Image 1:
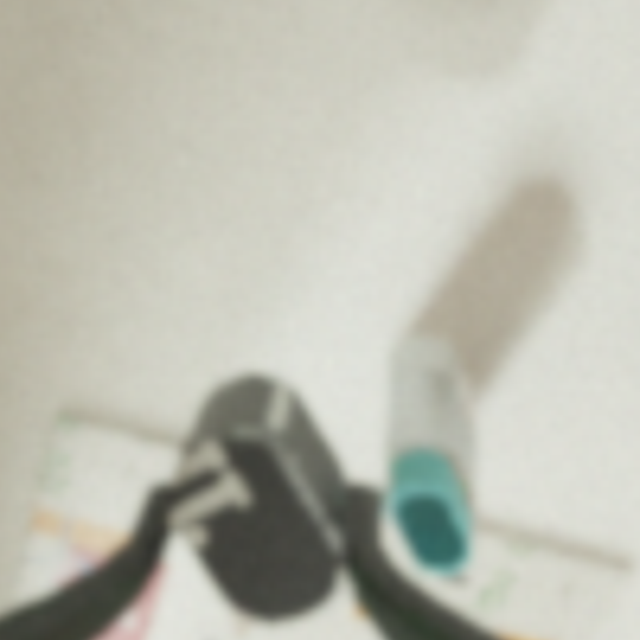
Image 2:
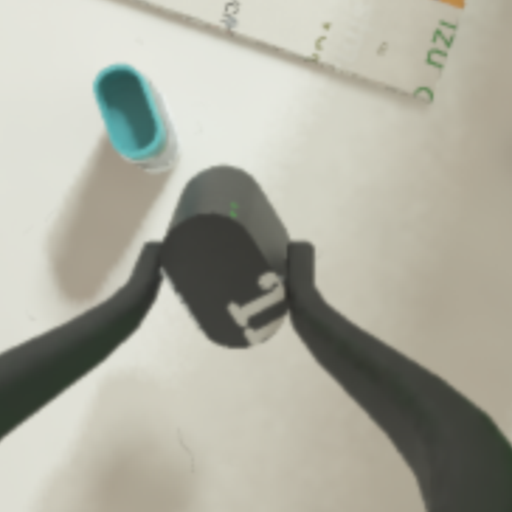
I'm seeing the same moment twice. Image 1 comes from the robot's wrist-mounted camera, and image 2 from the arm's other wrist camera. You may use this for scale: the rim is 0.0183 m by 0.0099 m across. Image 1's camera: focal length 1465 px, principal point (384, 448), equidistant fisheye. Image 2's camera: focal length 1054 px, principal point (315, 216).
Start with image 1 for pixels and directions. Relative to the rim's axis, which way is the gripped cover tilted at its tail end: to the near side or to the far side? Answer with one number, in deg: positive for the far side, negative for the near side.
-21

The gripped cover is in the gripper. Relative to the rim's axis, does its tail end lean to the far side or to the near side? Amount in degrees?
Near side, 21 degrees

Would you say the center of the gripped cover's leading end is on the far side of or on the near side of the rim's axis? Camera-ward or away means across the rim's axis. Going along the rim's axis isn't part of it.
Near side

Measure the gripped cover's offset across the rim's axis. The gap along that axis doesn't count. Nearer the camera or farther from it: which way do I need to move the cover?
Farther from it.

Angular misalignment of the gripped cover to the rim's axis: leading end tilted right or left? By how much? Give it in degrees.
0 degrees

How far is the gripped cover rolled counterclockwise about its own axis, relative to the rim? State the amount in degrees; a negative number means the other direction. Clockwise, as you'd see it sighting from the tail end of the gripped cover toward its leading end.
9

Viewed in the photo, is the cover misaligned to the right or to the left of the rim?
Left

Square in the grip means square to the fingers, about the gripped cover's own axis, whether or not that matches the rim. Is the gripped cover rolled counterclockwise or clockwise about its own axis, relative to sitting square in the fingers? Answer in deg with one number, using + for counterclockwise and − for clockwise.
29
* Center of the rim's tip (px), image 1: (431, 531)
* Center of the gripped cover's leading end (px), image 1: (271, 456)
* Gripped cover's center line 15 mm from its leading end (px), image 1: (263, 497)
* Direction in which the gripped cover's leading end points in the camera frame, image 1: [0.00, -0.33, 0.94]
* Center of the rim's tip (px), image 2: (126, 110)
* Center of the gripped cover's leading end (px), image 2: (235, 225)
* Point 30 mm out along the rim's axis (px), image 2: (99, 87)
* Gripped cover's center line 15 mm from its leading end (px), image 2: (229, 256)
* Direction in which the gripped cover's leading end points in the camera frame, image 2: [0.00, -0.33, 0.94]
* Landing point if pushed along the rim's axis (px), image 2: (238, 226)
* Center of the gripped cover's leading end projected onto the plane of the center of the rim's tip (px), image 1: (278, 409)
